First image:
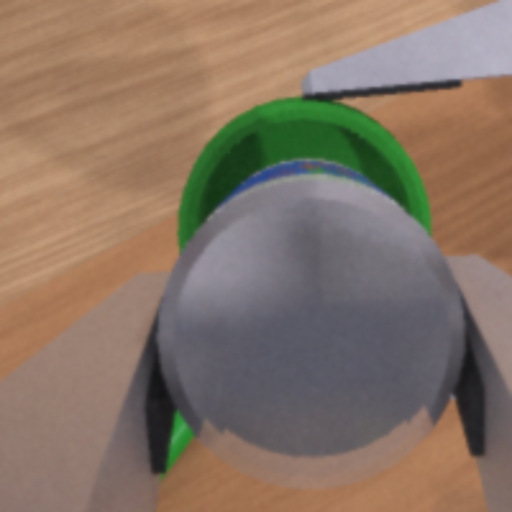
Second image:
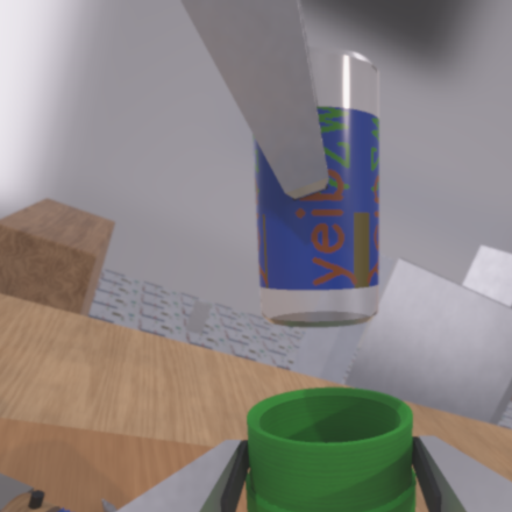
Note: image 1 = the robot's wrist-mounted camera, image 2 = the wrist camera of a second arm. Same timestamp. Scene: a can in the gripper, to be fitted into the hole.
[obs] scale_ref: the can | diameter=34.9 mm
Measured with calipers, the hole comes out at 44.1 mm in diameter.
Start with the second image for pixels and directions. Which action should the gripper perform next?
It's lined up and straight, so guide it straight in.
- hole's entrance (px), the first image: (304, 228)
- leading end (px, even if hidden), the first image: (307, 258)
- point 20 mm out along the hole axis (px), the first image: (305, 238)
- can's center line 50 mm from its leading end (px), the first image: (310, 308)
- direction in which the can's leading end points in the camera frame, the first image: [-0.01, 0.04, 1.00]
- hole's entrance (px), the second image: (330, 411)
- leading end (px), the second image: (320, 318)
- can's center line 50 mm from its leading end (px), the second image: (316, 140)
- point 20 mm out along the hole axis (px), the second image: (329, 349)
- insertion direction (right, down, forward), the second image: [0.01, 0.97, 0.22]
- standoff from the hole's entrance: 29 mm
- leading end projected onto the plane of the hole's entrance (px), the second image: (322, 411)
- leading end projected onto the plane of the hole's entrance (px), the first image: (305, 240)
